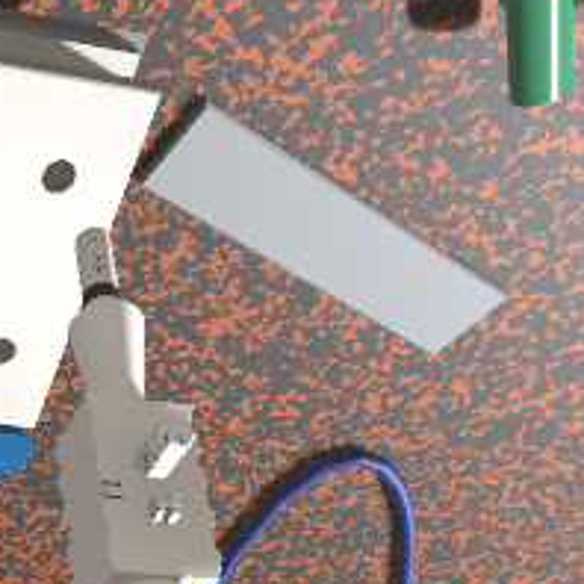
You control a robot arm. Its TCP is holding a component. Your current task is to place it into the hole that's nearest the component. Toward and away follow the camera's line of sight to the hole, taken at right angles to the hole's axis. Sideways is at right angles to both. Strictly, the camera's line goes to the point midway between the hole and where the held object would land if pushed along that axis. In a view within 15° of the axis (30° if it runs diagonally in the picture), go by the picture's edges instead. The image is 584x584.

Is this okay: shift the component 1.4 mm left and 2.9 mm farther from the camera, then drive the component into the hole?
Not yet. Swing the component's tail end 7° right and 14° closer to the camera, pivoting on its leading end. Then make that move, and push it straight in.
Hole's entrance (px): (58, 176)
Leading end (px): (91, 239)
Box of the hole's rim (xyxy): [41, 159, 76, 193]
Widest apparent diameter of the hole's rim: 37 px
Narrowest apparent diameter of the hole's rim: 31 px
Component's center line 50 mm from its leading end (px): (140, 559)
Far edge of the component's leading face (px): (96, 251)
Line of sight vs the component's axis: 44°
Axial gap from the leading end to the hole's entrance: 26.3 mm
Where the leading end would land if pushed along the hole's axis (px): (61, 155)
